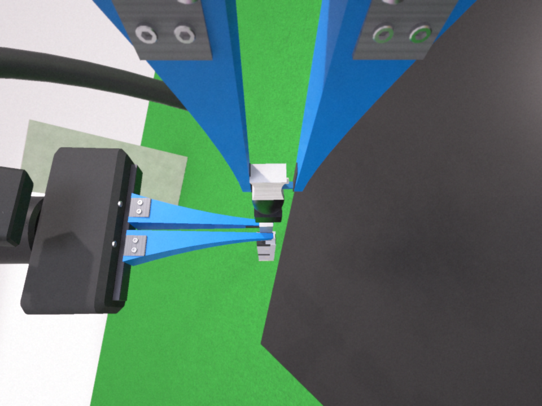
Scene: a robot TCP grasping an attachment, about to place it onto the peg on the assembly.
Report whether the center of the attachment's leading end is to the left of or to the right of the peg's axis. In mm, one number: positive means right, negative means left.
1.6

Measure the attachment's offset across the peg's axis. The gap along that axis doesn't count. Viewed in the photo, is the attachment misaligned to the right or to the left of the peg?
Right
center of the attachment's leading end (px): [268, 213]
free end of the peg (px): [266, 223]
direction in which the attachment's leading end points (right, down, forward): [-0.01, 0.29, 0.96]
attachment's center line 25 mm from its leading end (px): [268, 204]

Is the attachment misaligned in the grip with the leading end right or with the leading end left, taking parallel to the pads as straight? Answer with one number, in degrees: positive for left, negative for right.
-1

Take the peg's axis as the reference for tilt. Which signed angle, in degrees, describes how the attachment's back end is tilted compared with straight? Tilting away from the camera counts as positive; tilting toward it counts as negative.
-2°
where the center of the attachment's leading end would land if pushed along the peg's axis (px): [267, 224]

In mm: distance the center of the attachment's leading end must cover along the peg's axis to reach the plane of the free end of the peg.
Can't tell exactly at this size: roughly 14 to 42 mm. A closer look would help.
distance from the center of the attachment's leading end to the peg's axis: 1.9 mm
